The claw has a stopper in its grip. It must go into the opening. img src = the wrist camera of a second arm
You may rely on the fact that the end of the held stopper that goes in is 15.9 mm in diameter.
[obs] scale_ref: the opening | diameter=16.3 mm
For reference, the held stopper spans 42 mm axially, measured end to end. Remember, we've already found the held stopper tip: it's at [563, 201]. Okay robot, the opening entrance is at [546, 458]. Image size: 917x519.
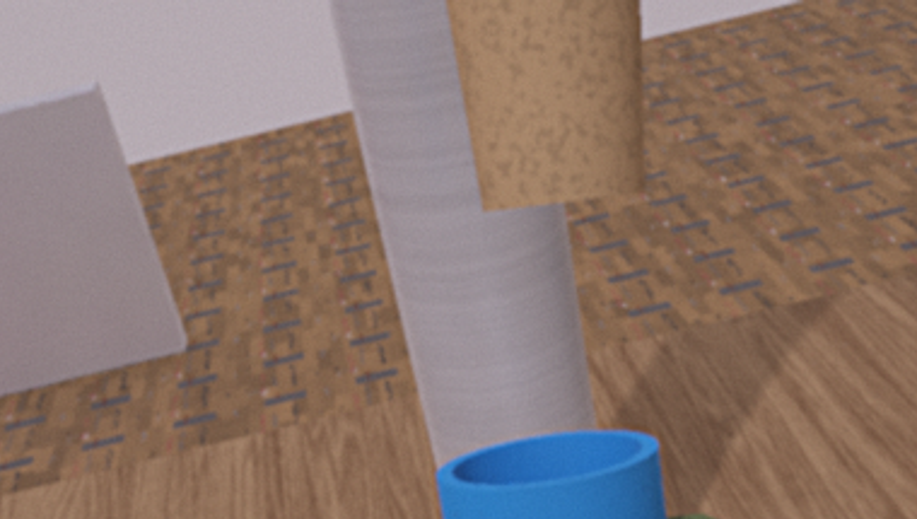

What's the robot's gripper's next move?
Swing the stopper's tail end 2° towards the camera, pivoting on its tip. Move the stopper 4.3 mm left and 1.9 mm towards the camera. Then slide it straight in.

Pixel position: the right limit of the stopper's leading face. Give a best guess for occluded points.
[644, 191]

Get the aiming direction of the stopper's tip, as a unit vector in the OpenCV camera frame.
[0.12, 0.96, 0.26]

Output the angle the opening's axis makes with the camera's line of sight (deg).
77°

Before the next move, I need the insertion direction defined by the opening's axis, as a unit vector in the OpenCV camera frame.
[0.15, 0.94, 0.30]

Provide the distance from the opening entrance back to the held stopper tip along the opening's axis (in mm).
20.5 mm

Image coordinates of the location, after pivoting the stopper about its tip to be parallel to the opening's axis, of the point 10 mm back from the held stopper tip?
[547, 72]

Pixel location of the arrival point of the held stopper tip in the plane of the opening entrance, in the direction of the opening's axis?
[595, 446]
